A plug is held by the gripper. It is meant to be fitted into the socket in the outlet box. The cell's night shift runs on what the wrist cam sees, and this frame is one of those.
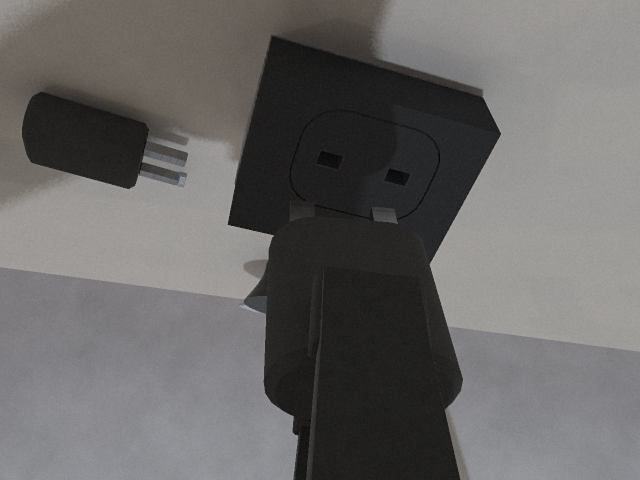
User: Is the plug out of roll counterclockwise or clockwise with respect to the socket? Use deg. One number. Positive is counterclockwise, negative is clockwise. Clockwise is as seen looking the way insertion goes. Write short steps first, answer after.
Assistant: Across its tip, its midline runs from (290, 204) to (392, 213)
Matched to the socket, that would run from (291, 198) to (390, 219)
So it's rolled about 9° counterclockwise
Answer: 9
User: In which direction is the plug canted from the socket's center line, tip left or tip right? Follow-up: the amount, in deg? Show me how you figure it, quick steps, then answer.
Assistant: Tip at (341, 209)
20 mm back along its center line: (347, 255)
If it were straight, that would be at (344, 256)
The difference has a component of 3.4 px right
At about 4.05 px/mm, that's 3.4 / 4.05 = 0.8 mm
Its back end leans asin(0.8 / 20) = 2° that way, so its tip points left
Answer: 2 degrees left
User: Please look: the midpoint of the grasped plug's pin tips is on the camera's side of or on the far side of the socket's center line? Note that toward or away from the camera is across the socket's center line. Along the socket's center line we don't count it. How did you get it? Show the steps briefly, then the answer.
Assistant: Tip at (341, 209), socket at (363, 169)
Gap along the axis ≈ 24.6 mm
Pushed straight in, it lands at (339, 161)
Its miss has a component of 9.9 px towards the camera
Scale that way ≈ 2.78 px/mm
Offset = 9.9 / 2.78 = 3.6 mm
Answer: camera's side
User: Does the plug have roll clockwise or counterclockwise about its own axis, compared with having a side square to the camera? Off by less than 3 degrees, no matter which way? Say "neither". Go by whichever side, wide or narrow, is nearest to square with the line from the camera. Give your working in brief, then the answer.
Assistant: Across its tip, its midline runs from (290, 204) to (392, 213)
Square to the camera, that would run from (290, 215) to (393, 202)
So it's rolled about 15° clockwise
Answer: clockwise
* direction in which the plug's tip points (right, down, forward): [-0.04, -0.62, 0.79]
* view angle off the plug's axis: 36 degrees
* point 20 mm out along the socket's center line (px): (368, 207)
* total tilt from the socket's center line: 2 degrees
